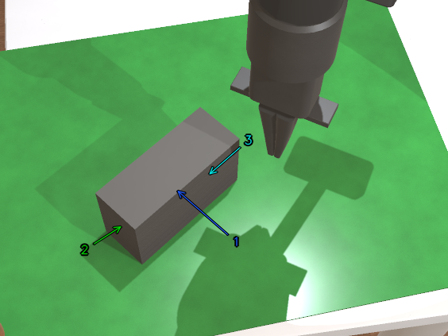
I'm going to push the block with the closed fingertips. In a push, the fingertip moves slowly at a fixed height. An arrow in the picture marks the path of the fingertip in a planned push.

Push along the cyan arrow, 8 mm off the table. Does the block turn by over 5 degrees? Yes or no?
No
